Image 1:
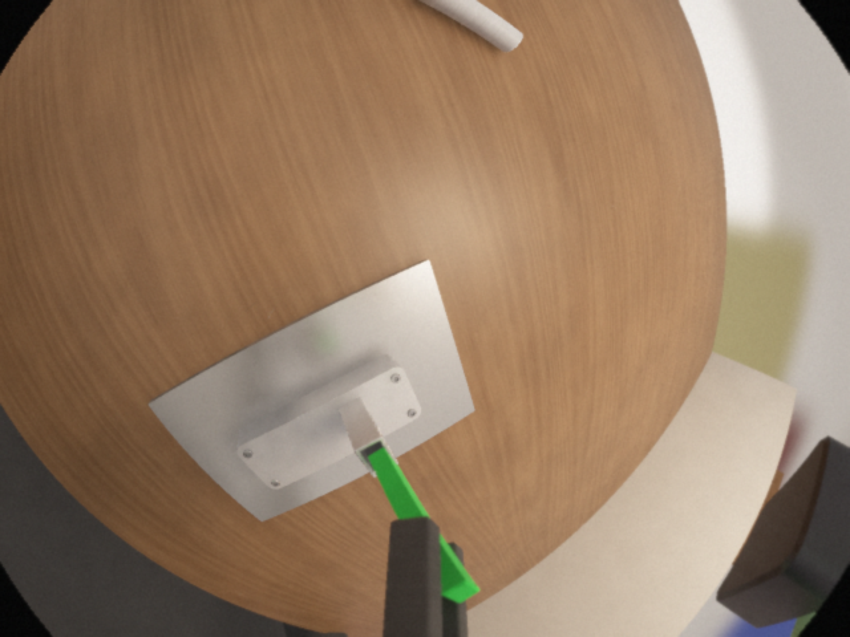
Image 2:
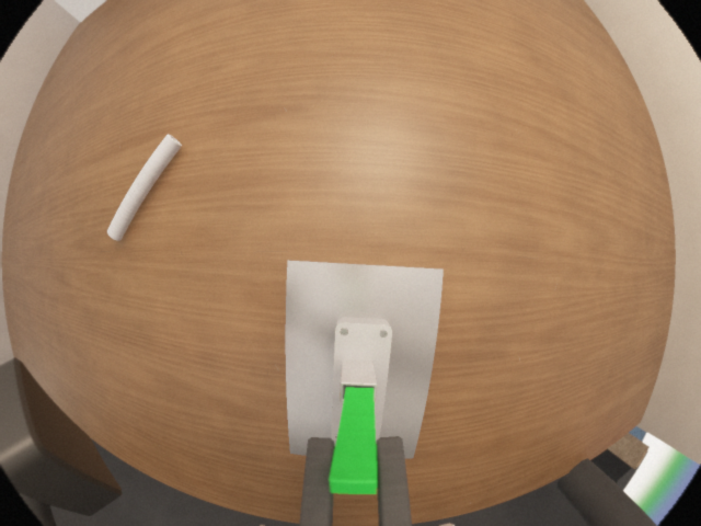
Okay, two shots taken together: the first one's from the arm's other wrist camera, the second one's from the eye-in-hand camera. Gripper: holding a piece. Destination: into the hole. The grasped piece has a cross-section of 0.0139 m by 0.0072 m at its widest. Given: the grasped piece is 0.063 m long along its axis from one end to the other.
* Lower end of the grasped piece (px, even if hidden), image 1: [383, 461]
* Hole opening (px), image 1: [377, 458]
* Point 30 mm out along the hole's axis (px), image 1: [406, 513]
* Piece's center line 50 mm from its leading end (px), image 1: [440, 560]
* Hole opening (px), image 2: [358, 393]
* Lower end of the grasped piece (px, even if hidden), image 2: [359, 393]
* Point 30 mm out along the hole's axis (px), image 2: [359, 428]
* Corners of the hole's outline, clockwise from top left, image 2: [343, 385], [373, 386], [372, 401], [342, 399]
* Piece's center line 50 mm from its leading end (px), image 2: [355, 461]
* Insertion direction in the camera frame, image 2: [0.01, -0.01, 1.00]
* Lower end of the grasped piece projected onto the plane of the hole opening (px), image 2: [359, 391]
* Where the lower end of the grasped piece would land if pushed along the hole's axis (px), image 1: [381, 457]
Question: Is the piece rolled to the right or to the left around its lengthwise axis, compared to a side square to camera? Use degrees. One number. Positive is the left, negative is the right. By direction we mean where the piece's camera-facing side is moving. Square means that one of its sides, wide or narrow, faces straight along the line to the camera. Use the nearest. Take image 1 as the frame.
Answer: +9
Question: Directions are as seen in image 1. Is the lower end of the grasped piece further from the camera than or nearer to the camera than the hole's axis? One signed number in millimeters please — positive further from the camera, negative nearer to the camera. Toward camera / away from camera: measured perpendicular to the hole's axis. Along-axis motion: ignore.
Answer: +1
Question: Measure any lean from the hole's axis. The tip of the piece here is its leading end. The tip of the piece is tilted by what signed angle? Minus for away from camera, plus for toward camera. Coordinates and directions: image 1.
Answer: -3°
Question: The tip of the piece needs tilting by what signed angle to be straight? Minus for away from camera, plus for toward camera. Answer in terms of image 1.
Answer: +3°
